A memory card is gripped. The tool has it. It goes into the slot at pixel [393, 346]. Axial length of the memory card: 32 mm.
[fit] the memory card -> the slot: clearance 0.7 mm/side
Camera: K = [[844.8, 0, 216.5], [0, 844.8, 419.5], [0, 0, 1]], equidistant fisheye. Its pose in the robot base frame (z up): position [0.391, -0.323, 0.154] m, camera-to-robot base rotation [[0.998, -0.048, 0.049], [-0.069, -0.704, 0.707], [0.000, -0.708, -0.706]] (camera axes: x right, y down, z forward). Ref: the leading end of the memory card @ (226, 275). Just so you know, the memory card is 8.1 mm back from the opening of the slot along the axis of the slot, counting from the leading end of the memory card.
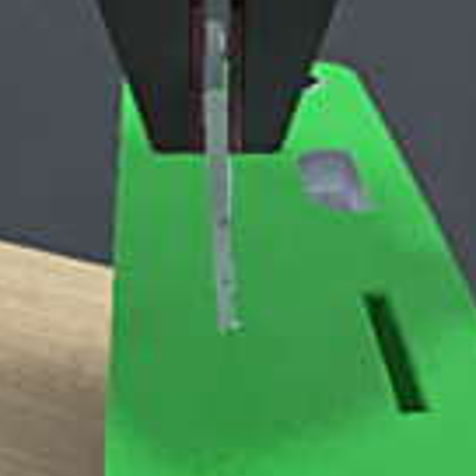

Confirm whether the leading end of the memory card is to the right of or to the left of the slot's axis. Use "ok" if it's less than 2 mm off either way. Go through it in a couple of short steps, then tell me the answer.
Bottom at (226, 275), slot at (393, 346)
Gap along the axis ≈ 8.1 mm
Pushed straight in, it lands at (225, 322)
Its miss has a component of 169.3 px left
Scale that way ≈ 7.14 px/mm
Offset = 169.3 / 7.14 = 23.7 mm
=> left
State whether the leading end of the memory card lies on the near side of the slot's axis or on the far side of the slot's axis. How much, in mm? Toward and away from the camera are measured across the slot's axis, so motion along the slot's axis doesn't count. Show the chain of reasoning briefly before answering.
Bottom at (226, 275), slot at (393, 346)
Gap along the axis ≈ 8.1 mm
Pushed straight in, it lands at (225, 322)
Its miss has a component of 8.2 px to the far side
Scale that way ≈ 4.46 px/mm
Offset = 8.2 / 4.46 = 1.8 mm
=> 1.8 mm to the far side
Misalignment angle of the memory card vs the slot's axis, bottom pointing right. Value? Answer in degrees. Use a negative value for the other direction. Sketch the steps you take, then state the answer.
Bottom at (226, 275)
30 mm back along its center line: (214, 68)
If it were straight, that would be at (227, 67)
The difference has a component of 12.6 px left
At about 8.56 px/mm, that's 12.6 / 8.56 = 1.5 mm
Its rear end leans asin(1.5 / 30) = 3° that way, so its bottom points right
=> 3
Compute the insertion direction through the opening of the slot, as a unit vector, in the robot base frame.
[0.00, 0.00, -1.00]
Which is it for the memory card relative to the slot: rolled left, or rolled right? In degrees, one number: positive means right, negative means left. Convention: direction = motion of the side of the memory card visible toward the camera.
-4
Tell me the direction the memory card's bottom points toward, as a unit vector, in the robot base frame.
[0.05, 0.00, -1.00]
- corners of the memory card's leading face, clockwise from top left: (218, 228), (232, 228), (235, 330), (218, 331)
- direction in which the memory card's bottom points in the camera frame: [0.05, 0.70, 0.71]
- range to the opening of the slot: 11.9 cm
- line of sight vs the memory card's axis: 55°
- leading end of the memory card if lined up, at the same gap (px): (401, 299)
